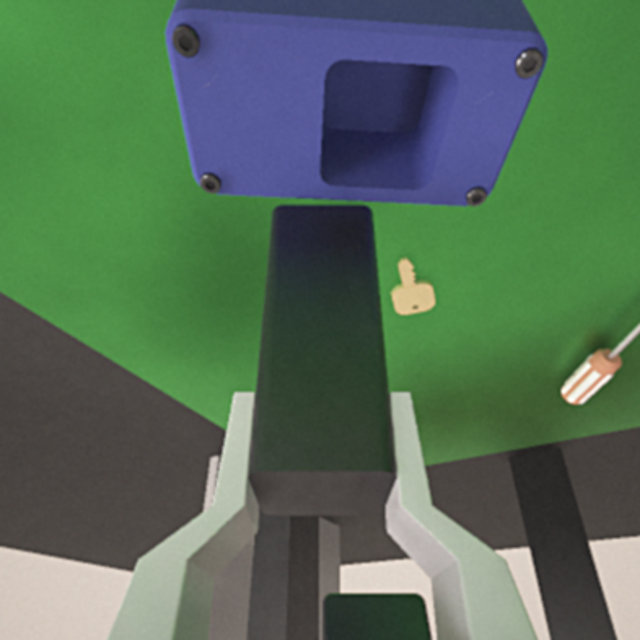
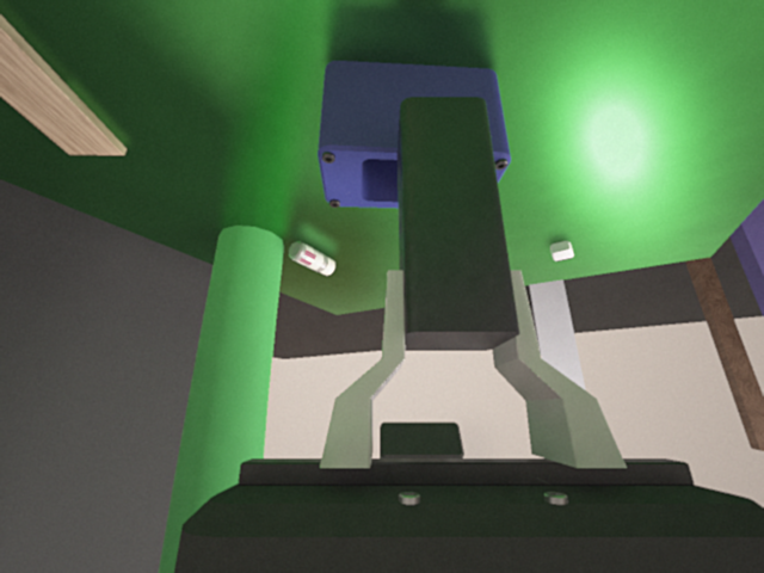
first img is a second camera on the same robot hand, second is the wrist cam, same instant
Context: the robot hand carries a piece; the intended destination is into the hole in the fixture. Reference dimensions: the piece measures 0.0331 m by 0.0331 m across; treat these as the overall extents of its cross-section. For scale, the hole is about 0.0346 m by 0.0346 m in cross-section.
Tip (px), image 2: [437, 131]
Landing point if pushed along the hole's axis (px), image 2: [437, 126]
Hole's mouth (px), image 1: [383, 132]
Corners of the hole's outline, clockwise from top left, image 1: [325, 58], [463, 66], [428, 191], [318, 185]
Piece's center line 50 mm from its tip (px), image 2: [445, 236]
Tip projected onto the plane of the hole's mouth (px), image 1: [322, 239]

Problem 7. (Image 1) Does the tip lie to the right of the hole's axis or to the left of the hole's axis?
Left
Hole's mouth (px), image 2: [393, 182]
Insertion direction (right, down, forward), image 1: [0.00, -0.86, 0.52]

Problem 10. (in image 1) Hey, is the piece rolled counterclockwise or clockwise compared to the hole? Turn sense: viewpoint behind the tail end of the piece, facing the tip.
Counterclockwise

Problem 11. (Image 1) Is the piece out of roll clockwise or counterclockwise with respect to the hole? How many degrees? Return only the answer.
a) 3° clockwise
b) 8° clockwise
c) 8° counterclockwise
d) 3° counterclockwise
d
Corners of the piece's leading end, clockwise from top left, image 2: [400, 96], [488, 96], [467, 159], [396, 159]
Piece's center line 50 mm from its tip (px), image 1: [322, 364]
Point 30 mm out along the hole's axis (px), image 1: [391, 201]
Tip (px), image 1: [322, 245]
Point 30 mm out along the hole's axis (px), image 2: [394, 232]

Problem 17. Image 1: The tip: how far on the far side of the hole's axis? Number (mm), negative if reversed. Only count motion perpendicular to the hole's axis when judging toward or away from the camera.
36

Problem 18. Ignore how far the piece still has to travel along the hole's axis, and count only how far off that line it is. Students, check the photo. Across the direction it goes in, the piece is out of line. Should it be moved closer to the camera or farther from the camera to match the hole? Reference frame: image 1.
Closer

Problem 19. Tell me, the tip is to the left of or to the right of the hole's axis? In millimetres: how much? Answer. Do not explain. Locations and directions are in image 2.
Right, 21 mm

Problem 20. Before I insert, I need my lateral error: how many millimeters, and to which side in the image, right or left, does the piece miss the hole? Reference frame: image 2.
21 mm, right
